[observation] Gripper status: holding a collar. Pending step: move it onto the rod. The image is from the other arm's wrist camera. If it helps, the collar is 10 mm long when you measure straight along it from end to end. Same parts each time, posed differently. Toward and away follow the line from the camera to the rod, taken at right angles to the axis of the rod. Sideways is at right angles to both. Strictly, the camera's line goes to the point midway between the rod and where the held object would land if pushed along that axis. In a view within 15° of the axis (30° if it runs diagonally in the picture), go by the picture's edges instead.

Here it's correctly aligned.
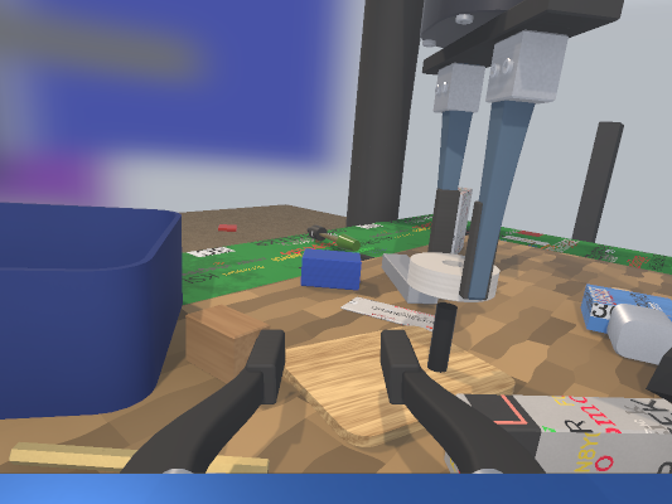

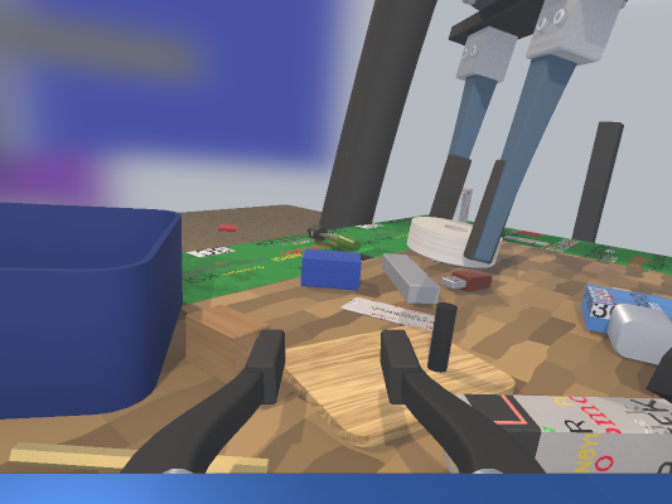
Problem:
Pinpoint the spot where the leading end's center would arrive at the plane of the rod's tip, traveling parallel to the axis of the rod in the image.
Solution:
[441, 305]

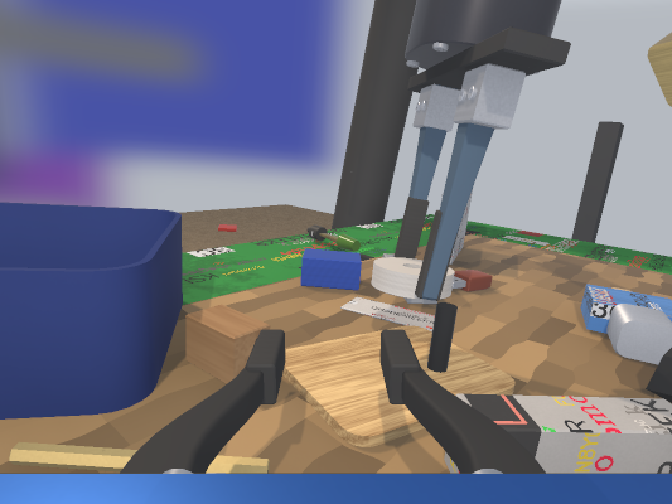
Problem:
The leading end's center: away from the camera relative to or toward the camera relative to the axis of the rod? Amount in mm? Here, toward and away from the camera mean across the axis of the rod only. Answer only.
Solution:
10 mm away
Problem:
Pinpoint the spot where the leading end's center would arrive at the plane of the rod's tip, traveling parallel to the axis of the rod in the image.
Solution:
[409, 292]

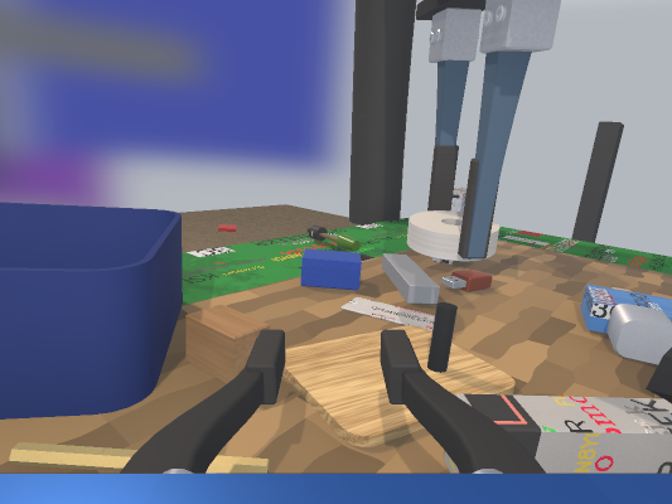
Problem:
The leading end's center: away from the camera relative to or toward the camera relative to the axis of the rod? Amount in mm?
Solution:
3 mm away
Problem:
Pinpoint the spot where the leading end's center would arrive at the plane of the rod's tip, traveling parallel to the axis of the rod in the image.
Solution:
[441, 302]

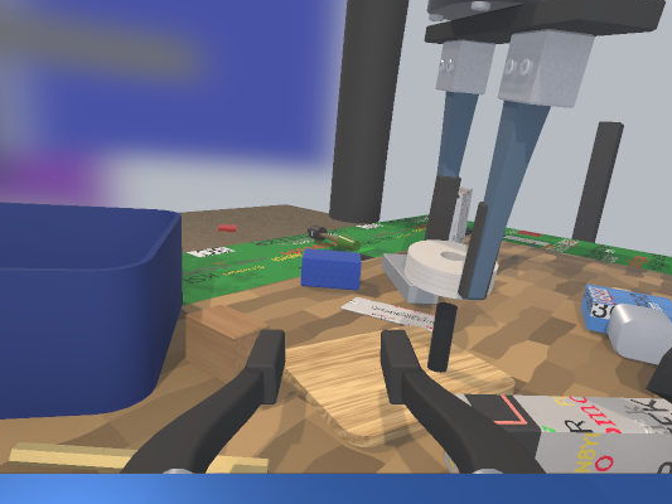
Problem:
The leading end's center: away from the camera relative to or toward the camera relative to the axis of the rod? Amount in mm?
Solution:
1 mm toward
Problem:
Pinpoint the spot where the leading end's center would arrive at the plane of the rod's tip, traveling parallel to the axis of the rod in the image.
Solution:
[443, 306]

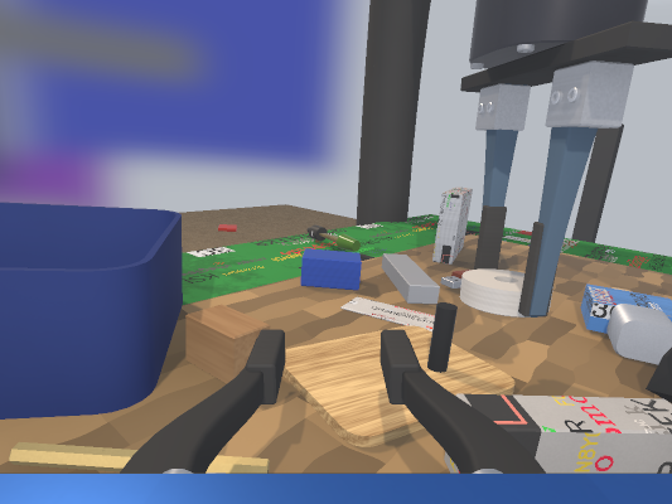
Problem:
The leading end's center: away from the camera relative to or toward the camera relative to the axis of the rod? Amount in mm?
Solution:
10 mm away
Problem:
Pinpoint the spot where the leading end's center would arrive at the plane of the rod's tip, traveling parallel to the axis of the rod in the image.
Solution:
[501, 308]

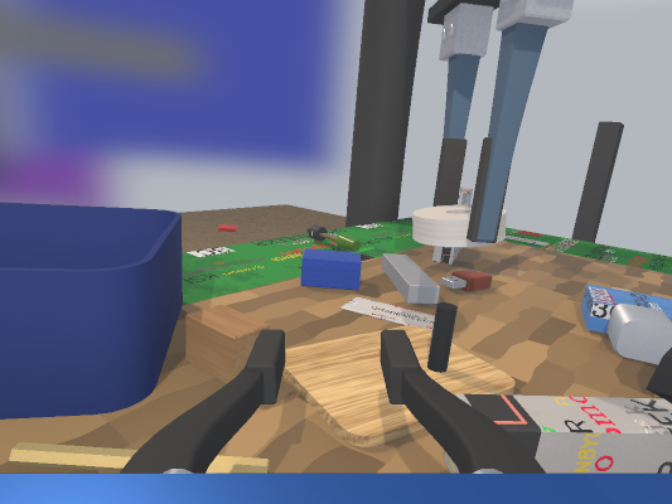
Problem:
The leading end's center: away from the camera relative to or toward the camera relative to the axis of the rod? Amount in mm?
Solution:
0 mm
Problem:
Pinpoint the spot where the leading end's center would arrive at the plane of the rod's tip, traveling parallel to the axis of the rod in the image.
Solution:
[446, 306]

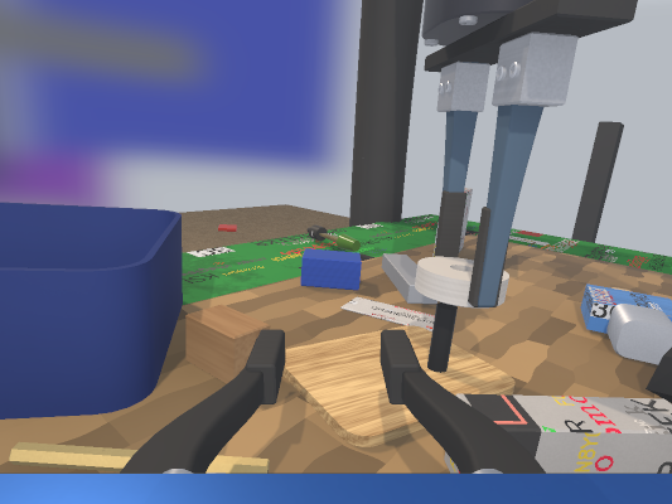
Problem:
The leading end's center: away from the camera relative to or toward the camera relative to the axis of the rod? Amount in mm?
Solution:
3 mm toward
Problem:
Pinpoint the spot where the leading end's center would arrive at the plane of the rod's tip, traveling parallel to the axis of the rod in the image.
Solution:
[455, 309]
